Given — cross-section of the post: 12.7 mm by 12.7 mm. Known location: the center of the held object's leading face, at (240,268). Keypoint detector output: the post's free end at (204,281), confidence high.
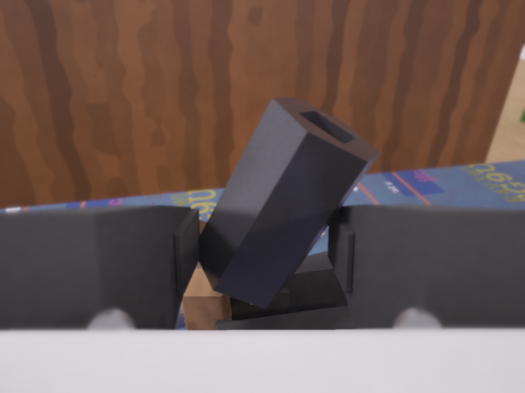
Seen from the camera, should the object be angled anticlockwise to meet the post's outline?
Yes

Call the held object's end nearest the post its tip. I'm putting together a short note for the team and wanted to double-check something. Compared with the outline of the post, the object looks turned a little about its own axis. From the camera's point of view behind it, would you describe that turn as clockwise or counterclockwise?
Clockwise

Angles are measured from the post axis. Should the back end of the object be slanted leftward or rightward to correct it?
It should be slanted leftward.

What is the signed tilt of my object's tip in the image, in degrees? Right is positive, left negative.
-29°

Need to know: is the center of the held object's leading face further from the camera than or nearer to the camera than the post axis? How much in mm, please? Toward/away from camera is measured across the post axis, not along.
Nearer, 4.6 mm

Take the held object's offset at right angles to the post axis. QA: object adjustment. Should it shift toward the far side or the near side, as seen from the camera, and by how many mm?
Far side, 4.6 mm

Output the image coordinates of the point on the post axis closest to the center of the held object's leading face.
(202,263)

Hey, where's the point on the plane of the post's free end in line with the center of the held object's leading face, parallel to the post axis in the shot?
(242,287)

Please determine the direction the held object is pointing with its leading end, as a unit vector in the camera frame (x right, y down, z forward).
[-0.46, 0.78, 0.42]

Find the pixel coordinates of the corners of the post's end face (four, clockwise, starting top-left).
(188,268), (227,268), (222,296), (179,296)

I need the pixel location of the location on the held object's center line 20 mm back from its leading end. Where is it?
(272,216)

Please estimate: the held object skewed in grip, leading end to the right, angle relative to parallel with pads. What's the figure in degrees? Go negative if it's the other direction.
-27

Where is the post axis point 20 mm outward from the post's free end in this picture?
(197,228)

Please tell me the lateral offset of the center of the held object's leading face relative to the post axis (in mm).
12.0 mm

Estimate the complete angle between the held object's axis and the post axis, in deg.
29°
